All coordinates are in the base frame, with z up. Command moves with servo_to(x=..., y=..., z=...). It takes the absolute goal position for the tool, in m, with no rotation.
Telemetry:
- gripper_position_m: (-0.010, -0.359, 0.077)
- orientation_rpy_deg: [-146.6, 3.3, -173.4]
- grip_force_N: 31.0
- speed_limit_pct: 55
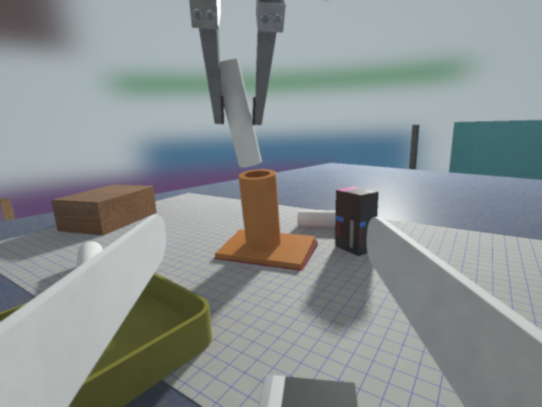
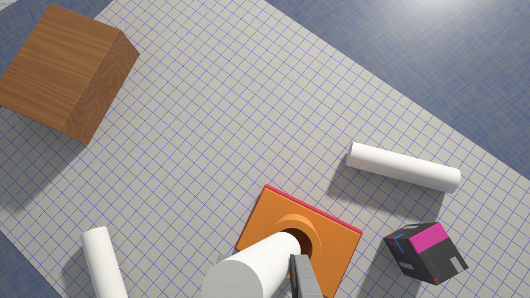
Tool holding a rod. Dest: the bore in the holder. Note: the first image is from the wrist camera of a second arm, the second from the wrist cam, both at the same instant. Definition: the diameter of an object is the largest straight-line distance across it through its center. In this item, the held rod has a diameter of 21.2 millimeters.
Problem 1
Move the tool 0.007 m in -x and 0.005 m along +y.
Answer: servo_to(x=-0.017, y=-0.354, z=0.077)
